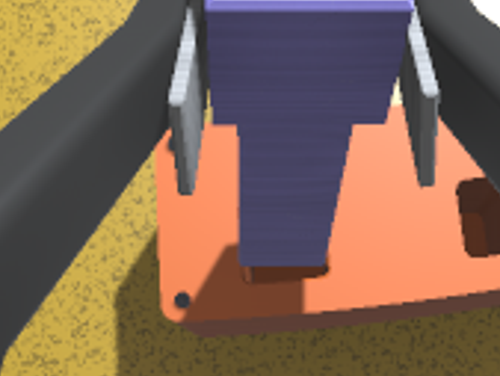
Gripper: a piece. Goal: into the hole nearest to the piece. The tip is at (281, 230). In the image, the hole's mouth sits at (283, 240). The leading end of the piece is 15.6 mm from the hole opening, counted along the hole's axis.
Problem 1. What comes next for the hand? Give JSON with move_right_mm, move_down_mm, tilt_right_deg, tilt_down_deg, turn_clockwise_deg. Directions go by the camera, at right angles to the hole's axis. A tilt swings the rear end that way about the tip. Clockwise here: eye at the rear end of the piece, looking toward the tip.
{"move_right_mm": -0.1, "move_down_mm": -0.3, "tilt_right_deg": -4, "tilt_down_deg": 12, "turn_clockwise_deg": -4}
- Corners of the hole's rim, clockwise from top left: (238, 203), (320, 196), (328, 276), (244, 283)
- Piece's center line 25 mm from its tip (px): (285, 185)
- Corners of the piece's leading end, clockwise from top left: (244, 197), (317, 197), (319, 263), (244, 263)
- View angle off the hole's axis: 10°
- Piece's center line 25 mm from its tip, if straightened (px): (277, 209)
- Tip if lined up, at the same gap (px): (281, 228)
